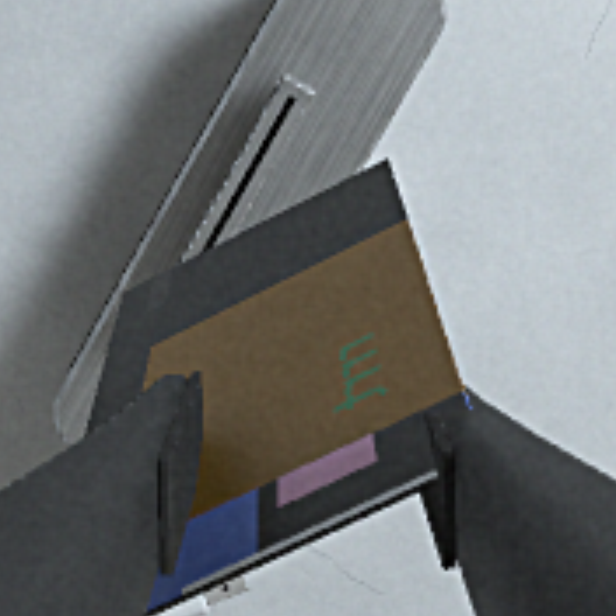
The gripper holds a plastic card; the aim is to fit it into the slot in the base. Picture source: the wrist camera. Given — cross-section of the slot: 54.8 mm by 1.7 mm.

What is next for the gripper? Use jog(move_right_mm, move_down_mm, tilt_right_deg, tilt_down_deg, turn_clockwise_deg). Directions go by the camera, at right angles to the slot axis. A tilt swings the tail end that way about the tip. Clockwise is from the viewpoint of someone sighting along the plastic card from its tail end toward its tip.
jog(-6.4, 3.5, -1, -11, -32)
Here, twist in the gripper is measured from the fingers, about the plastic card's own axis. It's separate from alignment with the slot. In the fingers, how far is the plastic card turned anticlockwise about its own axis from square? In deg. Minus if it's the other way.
27
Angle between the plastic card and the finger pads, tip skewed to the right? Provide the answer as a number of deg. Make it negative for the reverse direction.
-1
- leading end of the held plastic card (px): (254, 227)
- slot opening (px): (228, 210)
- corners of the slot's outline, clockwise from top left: (287, 97), (294, 101), (170, 321), (163, 317)
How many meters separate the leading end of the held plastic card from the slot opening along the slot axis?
Can't tell exactly from nearly end-on: roughly 0.0220 to 0.0450 m. A side view would settle it.
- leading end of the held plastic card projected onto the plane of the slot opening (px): (259, 194)
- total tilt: 11°
